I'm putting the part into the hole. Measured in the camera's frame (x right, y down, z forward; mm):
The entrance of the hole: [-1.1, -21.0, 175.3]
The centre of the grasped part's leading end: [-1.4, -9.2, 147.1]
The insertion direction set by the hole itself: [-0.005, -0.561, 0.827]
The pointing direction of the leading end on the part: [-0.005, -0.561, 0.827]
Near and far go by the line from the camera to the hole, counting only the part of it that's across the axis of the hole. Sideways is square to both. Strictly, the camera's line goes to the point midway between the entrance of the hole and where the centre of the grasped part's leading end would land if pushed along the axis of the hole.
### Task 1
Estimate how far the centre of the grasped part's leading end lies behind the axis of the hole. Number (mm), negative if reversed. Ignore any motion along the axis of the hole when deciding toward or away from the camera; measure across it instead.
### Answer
-6
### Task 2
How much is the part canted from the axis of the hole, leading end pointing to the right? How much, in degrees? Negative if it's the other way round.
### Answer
0
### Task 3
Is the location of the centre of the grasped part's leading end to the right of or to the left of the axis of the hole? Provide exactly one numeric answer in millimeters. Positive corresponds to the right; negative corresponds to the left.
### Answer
0
